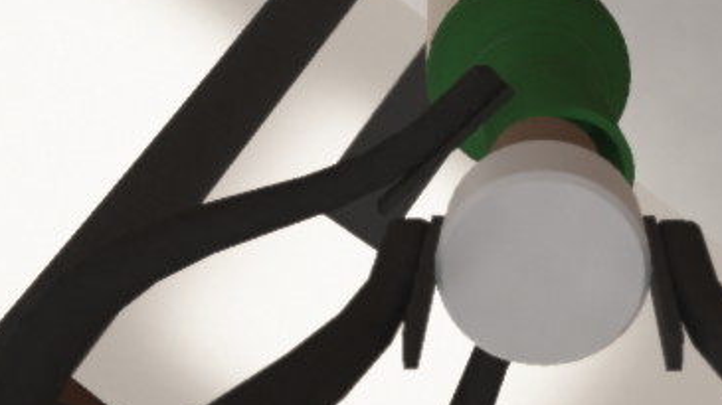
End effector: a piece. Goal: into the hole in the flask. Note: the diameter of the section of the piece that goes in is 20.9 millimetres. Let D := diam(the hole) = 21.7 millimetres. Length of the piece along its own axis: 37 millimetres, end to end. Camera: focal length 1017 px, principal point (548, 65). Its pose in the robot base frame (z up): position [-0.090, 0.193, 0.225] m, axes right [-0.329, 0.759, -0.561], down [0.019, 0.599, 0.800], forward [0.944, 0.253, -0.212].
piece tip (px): (543, 171)
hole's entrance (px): (563, 176)
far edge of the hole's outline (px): (580, 230)
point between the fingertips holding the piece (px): (543, 229)
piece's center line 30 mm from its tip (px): (543, 252)
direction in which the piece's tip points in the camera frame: [0.00, -0.28, 0.96]
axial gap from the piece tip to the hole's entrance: 5 mm
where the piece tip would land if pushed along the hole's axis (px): (540, 161)

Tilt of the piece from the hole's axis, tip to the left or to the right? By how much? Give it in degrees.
right, 6°

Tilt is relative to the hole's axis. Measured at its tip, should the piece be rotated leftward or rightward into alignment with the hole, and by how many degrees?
Leftward, 6°

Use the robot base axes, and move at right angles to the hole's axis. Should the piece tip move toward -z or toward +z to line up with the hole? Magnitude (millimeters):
0 mm

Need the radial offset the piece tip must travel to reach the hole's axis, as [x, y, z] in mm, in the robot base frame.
[-0.1, 5.0, -0.3]

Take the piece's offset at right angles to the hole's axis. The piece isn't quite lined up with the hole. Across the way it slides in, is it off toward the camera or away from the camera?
toward

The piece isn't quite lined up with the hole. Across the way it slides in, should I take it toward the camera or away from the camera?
away

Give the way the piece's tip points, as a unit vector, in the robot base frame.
[0.90, 0.07, -0.43]

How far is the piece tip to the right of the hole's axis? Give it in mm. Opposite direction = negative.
-3

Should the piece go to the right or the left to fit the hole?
It should go to the right.

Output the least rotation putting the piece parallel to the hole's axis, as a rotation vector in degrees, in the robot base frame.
[-1, -5, -4]
